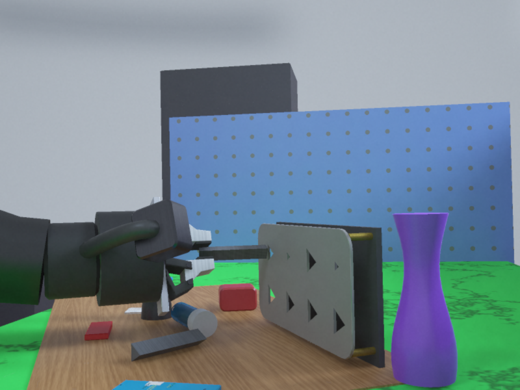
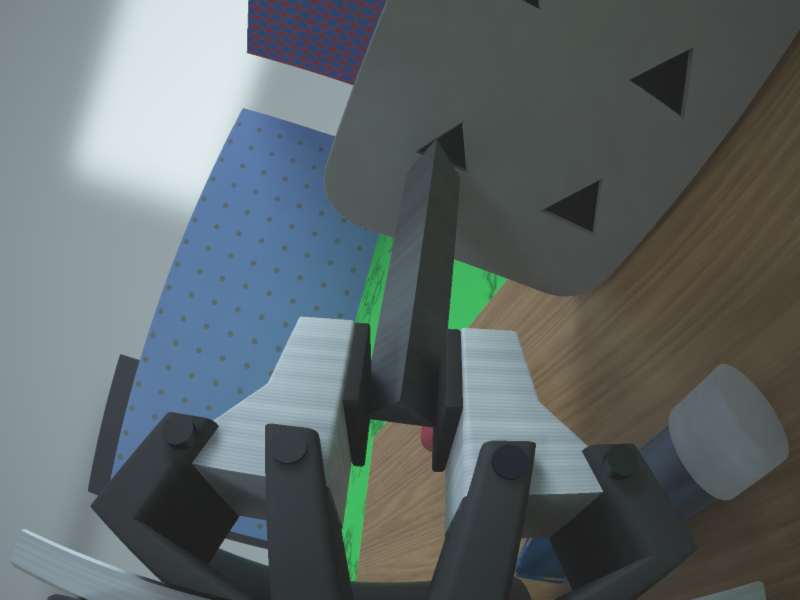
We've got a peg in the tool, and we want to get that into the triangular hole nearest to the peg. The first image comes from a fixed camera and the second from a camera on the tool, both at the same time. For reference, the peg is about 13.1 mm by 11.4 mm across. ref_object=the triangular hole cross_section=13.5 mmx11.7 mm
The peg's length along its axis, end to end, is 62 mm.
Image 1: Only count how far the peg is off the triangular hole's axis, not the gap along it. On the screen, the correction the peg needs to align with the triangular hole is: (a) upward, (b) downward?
(b) downward
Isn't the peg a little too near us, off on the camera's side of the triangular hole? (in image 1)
No
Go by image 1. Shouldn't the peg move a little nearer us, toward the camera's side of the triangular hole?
Yes
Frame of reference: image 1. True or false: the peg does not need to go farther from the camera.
True
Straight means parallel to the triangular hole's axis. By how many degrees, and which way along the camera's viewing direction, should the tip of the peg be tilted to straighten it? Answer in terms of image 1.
12° away from the camera
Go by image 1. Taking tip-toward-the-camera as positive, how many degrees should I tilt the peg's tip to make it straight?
-12 degrees
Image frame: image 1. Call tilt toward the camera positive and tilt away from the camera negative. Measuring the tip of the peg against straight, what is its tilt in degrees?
+12°
